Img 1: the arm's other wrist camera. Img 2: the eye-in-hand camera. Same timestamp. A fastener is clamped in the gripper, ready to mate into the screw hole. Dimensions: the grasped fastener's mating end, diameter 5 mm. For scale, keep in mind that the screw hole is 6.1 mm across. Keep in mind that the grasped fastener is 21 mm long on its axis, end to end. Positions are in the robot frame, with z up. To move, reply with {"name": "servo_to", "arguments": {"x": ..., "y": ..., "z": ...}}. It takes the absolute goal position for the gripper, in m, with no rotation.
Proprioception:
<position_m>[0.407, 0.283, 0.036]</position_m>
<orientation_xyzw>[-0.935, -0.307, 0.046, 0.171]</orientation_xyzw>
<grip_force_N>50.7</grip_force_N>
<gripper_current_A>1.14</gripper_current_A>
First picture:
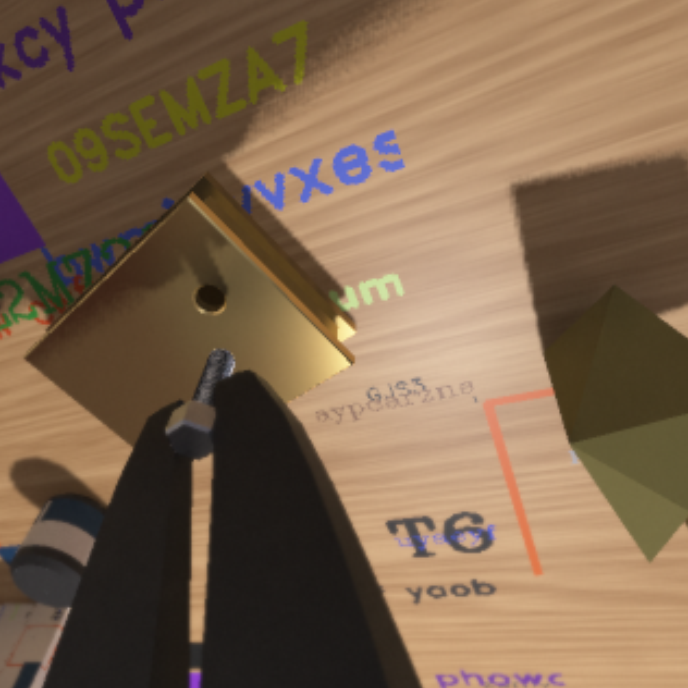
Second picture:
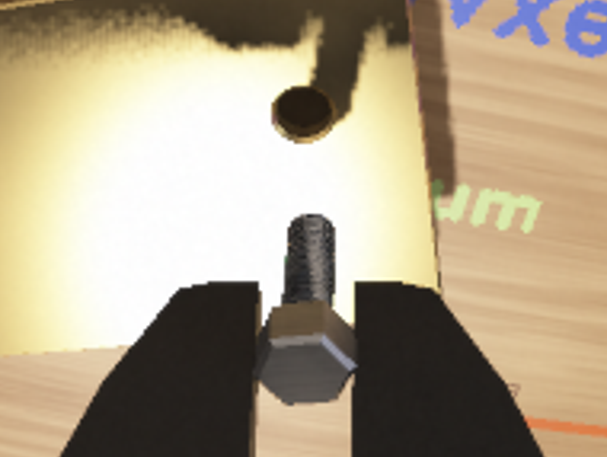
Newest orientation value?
[-0.935, -0.307, 0.046, 0.171]
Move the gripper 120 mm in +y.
{"name": "servo_to", "arguments": {"x": 0.407, "y": 0.403, "z": 0.036}}
